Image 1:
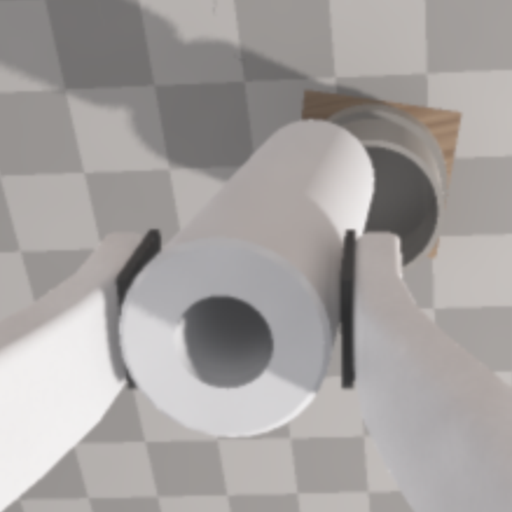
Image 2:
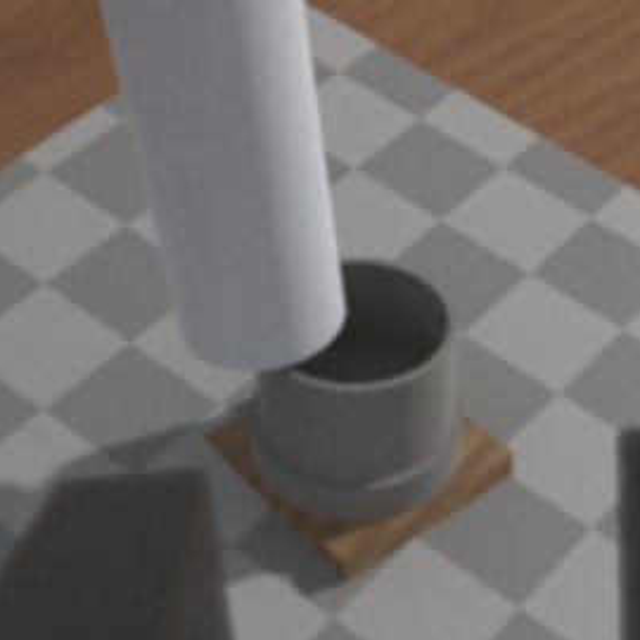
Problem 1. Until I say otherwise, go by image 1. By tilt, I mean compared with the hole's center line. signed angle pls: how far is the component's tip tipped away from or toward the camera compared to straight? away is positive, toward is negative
+5°
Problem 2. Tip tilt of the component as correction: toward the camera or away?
As correction, the tip should be tilted 5° toward the camera.
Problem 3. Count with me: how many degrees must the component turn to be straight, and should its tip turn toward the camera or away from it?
5 degrees, toward the camera.
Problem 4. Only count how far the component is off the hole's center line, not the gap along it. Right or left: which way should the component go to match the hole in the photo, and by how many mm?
Right, 14 mm
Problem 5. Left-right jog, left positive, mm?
-14 mm
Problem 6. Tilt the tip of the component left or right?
Left
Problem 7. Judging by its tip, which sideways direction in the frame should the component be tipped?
Left
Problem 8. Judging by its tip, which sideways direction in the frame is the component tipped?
Right
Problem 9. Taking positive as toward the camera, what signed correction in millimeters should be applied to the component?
-7 mm
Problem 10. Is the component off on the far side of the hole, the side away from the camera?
No
